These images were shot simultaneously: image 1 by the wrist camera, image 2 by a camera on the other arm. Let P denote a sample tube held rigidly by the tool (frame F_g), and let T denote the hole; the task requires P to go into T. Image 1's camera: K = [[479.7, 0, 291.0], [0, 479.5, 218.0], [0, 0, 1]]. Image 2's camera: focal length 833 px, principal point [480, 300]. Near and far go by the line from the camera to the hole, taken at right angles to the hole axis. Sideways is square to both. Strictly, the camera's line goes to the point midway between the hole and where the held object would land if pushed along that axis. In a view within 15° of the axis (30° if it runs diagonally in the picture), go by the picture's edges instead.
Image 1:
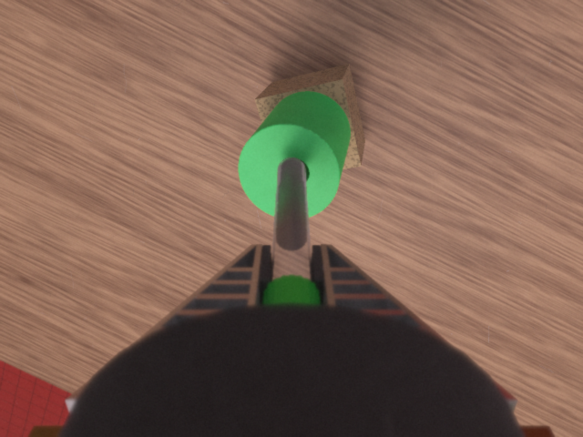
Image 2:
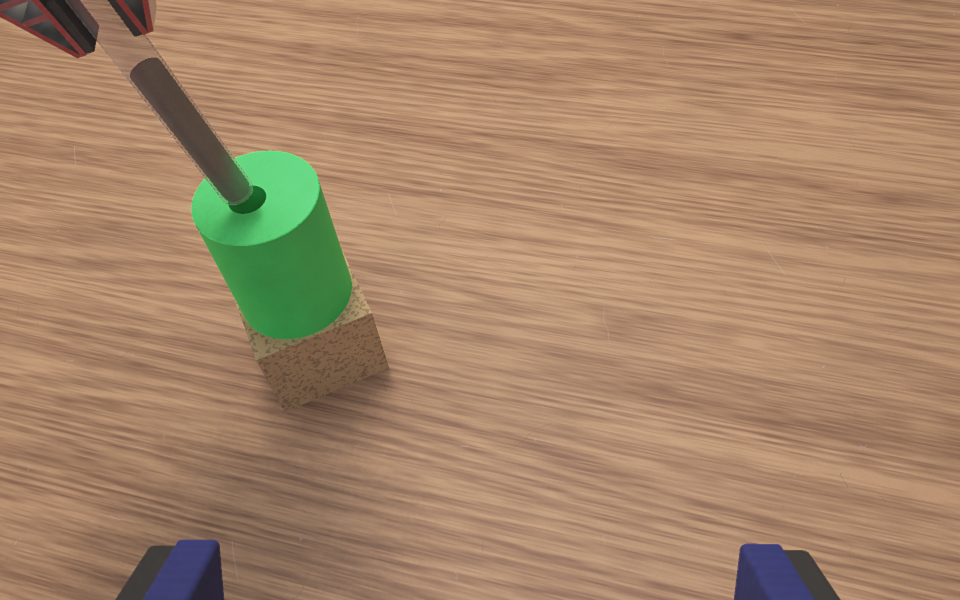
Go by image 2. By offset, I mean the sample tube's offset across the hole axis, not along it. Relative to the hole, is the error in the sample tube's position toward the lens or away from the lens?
Toward the lens

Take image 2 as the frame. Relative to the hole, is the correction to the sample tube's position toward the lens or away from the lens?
Away from the lens

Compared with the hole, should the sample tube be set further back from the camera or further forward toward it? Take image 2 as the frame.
Further back

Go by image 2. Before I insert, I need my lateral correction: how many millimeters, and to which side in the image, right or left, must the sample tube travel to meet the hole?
1.7 mm, right

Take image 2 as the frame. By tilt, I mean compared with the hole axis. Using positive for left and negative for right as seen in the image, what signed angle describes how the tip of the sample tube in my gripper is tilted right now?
-10°

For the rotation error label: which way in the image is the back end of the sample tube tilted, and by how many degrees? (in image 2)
Left, 10°
